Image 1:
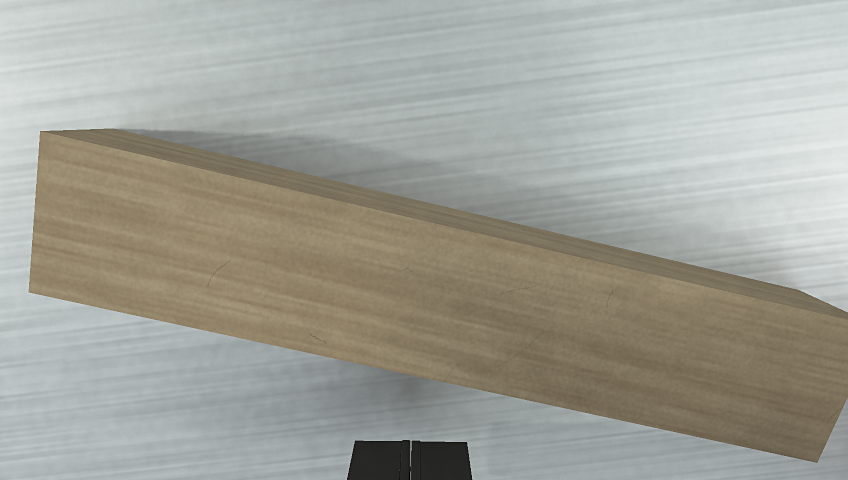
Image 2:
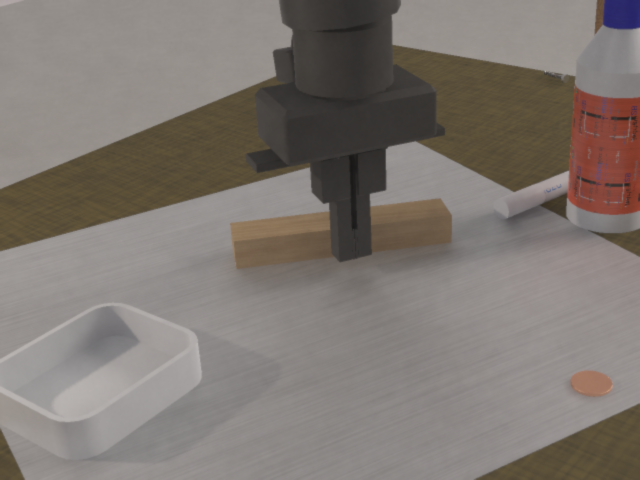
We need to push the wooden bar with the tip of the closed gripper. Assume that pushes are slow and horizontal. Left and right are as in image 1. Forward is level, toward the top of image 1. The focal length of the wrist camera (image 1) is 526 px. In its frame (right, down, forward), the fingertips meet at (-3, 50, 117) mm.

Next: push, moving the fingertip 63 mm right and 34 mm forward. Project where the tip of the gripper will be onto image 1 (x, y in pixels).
(714, 324)

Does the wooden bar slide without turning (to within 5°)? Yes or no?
No
